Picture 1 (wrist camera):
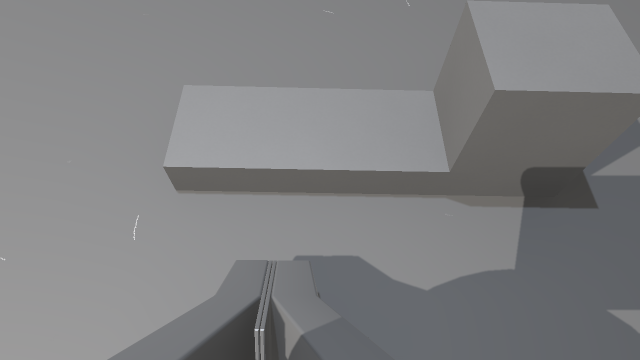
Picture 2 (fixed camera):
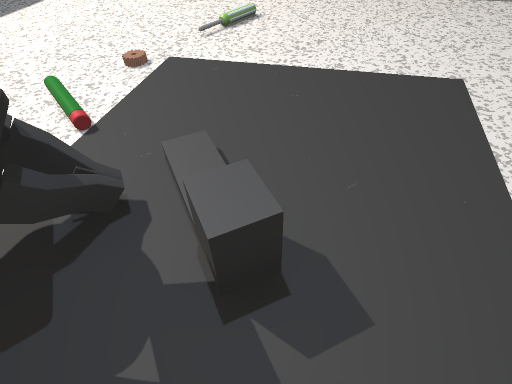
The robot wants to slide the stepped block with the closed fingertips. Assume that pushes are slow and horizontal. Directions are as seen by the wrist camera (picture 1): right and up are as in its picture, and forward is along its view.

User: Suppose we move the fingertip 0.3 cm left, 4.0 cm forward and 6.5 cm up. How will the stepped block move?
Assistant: It slides, and turns clockwise by about 25° (seen from above).

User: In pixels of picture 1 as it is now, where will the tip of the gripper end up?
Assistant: (279, 99)
